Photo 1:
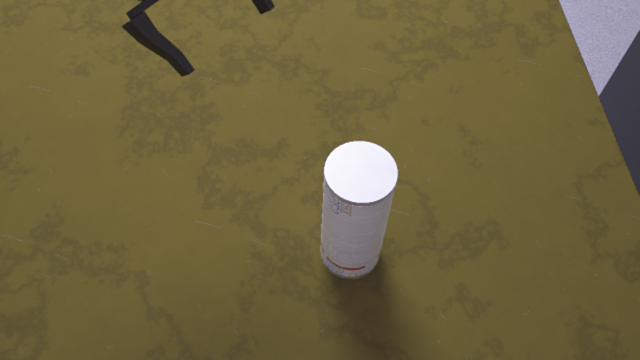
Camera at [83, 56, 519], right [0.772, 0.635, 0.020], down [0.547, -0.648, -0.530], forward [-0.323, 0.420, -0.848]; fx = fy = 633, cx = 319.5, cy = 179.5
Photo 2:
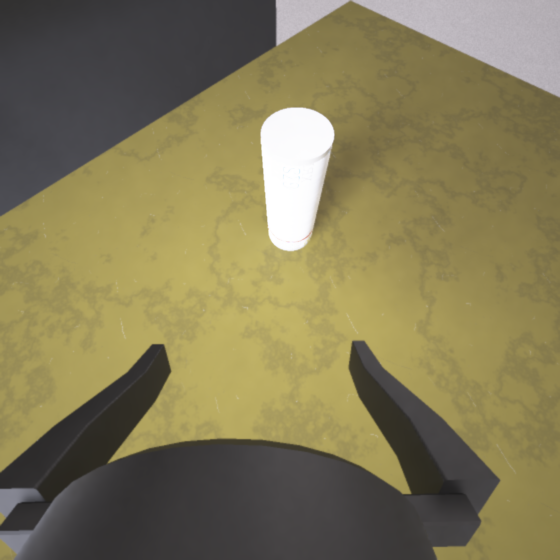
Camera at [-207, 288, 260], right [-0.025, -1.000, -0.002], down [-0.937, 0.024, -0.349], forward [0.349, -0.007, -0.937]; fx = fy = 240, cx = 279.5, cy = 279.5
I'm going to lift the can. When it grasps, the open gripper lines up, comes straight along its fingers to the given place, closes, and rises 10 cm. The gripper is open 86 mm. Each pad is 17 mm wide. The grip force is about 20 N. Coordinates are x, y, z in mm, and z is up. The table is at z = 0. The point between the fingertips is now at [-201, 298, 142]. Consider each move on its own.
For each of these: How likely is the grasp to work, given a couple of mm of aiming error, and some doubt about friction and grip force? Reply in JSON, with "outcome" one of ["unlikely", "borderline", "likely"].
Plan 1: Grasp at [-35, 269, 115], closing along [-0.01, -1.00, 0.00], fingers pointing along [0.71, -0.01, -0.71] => {"outcome": "likely"}
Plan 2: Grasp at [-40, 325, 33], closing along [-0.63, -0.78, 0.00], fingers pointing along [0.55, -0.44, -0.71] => {"outcome": "unlikely"}
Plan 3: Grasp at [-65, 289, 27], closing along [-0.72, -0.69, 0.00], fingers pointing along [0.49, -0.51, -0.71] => {"outcome": "unlikely"}
